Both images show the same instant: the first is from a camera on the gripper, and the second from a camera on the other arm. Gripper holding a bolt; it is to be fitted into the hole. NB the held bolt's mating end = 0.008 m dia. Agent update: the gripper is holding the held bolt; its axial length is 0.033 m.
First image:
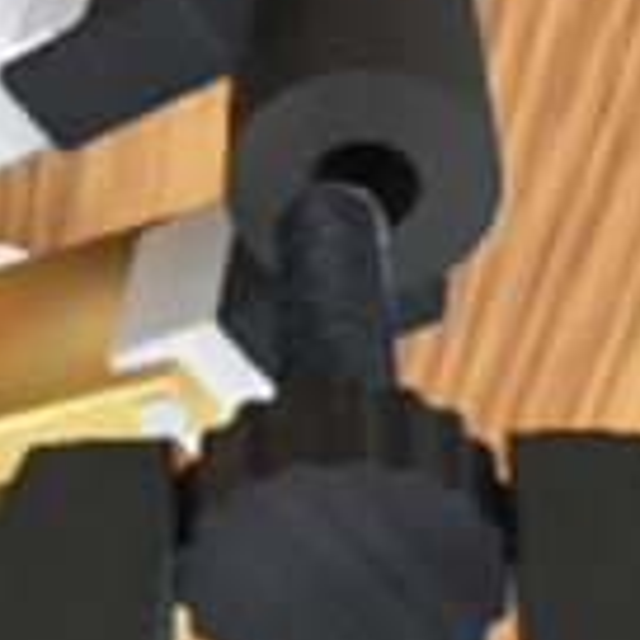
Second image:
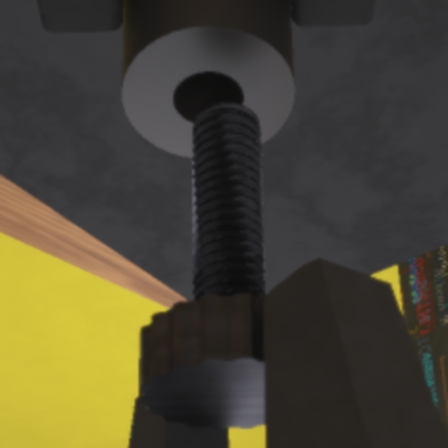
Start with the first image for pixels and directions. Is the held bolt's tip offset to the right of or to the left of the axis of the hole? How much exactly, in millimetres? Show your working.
Leading end at (329, 224), hole at (363, 188)
Gap along the axis ≈ 5.3 mm
Pushed straight in, it lands at (328, 180)
Its miss has a component of 34.3 px to the left
Scale that way ≈ 13.87 px/mm
Offset = 34.3 / 13.87 = 2.5 mm
So: left, 2.5 mm

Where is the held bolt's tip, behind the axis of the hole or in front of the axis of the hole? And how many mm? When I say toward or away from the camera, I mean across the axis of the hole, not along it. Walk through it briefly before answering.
The first image: leading end at (329, 224), hole at (363, 188)
The second image: leading end at (226, 126), hole at (208, 99)
Let g be the gap along the axis, d the offset away from the first image's camera, and s the offset to the right in the first image
s ≈ -2.5 mm
In the first image it looks 2.4 mm out along the axis: 0.59 g + 0.81 d + 0.01 s = 2.4
In the second image it looks 2.7 mm out along the axis: 0.74 g - 0.35 d + 0.58 s = 2.7
Solving: g = 5.2 mm, d = -0.8 mm
So: in front, 0.8 mm

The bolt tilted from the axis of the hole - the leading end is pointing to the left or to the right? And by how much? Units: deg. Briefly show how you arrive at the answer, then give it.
Leading end at (329, 224)
30 mm back along its center line: (342, 543)
If it were straight, that would be at (339, 543)
The difference has a component of 3.0 px to the right
At about 17.59 px/mm, that's 3.0 / 17.59 = 0.2 mm
Its tail end leans asin(0.2 / 30) = 0° that way
So: 0°
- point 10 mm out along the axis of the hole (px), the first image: (367, 275)
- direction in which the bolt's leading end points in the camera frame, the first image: [0.03, -0.57, 0.82]
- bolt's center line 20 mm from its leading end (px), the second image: (229, 284)
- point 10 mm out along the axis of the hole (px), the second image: (209, 172)
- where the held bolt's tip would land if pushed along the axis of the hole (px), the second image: (225, 88)

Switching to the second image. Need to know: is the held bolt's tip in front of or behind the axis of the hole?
in front

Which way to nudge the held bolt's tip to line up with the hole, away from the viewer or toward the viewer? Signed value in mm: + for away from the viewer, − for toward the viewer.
1.7
